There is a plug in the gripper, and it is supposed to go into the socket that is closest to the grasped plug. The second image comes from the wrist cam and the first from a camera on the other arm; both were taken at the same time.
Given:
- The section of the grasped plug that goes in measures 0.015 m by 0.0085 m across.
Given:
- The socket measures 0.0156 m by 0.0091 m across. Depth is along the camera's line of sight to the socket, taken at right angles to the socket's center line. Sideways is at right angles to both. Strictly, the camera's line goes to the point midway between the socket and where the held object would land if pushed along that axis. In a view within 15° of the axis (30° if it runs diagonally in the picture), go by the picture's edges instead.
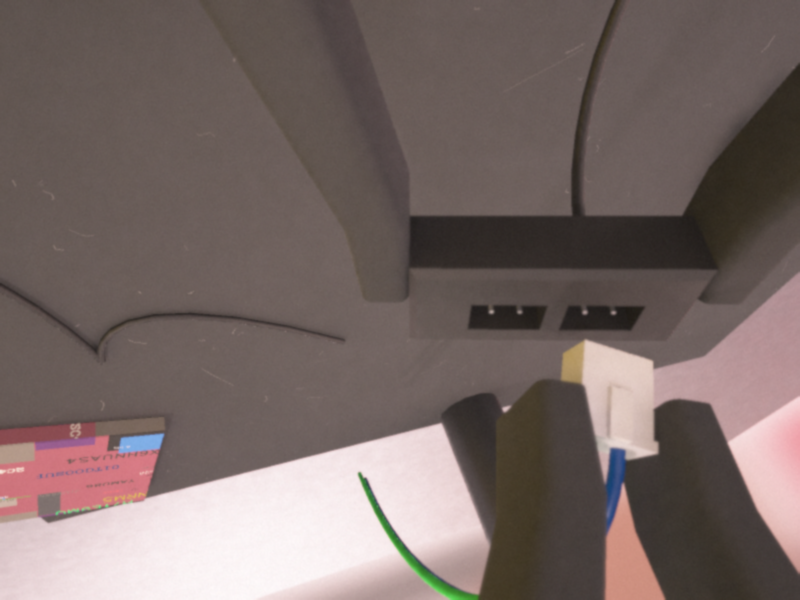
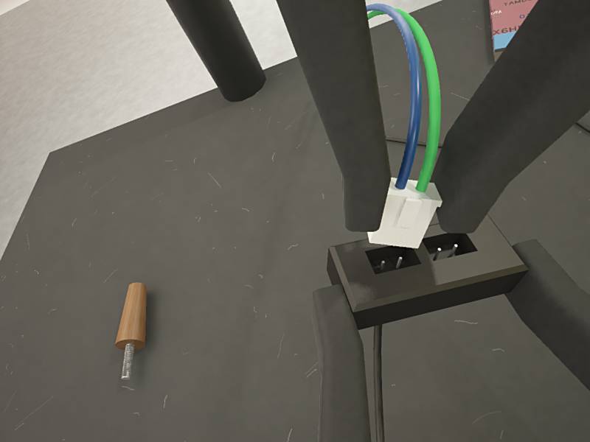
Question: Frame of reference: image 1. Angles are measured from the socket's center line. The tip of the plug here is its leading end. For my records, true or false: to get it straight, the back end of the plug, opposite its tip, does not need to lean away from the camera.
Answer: True
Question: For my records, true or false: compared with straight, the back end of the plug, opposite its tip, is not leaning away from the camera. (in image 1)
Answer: False
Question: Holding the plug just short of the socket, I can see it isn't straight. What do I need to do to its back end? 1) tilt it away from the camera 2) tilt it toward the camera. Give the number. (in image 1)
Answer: 2
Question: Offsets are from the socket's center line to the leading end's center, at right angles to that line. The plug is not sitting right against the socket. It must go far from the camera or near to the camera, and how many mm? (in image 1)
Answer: Near to the camera, by 3.0 mm.
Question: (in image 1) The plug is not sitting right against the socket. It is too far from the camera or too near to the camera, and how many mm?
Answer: Too far from the camera, by 3.0 mm.
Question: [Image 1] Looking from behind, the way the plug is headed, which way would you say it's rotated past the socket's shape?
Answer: Clockwise.
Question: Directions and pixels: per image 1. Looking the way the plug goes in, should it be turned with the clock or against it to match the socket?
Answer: Against it
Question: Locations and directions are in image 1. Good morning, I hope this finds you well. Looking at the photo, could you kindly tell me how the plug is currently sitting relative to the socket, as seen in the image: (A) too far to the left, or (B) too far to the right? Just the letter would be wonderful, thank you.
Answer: A
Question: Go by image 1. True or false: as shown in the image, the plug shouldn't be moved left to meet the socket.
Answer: True
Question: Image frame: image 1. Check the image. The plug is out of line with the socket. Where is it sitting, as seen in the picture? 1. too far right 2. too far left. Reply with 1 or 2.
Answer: 2
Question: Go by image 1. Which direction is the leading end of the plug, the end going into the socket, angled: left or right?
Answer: right
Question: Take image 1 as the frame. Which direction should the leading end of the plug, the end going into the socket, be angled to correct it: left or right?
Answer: left
